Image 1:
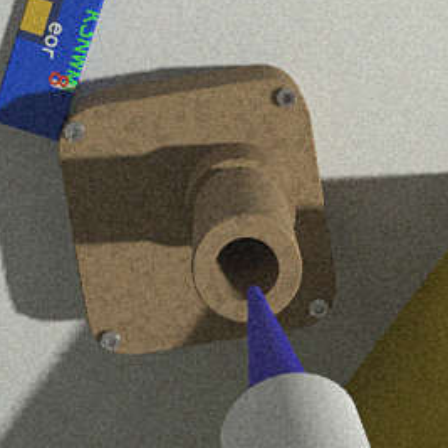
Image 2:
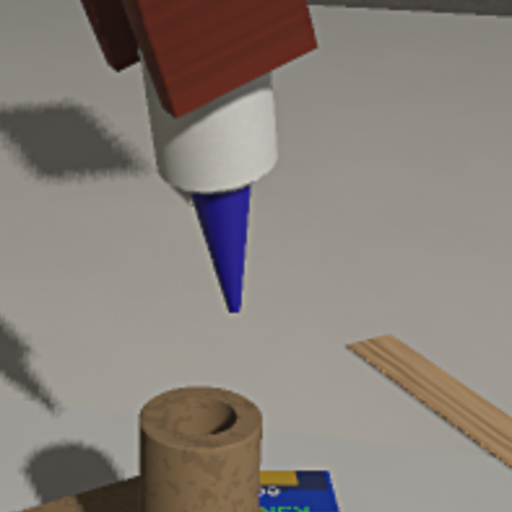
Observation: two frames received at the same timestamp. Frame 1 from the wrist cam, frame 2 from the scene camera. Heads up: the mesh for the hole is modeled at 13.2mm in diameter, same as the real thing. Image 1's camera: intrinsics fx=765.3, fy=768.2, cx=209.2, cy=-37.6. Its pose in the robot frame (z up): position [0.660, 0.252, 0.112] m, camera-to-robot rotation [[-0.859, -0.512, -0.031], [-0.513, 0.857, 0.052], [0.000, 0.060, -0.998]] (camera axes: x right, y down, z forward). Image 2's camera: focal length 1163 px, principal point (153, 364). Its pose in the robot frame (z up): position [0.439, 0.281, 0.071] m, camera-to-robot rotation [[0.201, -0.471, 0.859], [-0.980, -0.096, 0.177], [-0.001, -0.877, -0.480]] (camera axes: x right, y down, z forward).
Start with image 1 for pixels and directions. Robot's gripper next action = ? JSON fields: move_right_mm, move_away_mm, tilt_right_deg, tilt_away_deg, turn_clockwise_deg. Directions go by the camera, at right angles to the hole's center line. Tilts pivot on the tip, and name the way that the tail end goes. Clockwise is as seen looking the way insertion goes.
{"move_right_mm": -0.9, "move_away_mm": 5.7, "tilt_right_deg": -5, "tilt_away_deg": -11, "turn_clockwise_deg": 0}
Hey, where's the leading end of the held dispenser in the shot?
(253, 291)
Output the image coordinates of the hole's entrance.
(246, 269)
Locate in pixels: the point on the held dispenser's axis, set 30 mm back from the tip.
(290, 434)
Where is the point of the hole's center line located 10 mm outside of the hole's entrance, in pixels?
(249, 293)
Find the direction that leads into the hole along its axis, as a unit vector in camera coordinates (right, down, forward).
[0.00, -0.06, 1.00]
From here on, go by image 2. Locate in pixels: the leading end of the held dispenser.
(234, 309)
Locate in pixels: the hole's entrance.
(200, 416)
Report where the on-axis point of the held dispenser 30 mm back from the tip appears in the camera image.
(216, 157)
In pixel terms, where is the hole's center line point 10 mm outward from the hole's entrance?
(201, 367)
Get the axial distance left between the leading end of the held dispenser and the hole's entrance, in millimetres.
21 mm
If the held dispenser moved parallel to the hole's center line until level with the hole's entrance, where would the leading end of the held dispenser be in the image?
(230, 411)
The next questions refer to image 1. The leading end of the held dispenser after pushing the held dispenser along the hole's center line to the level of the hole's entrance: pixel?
(248, 241)
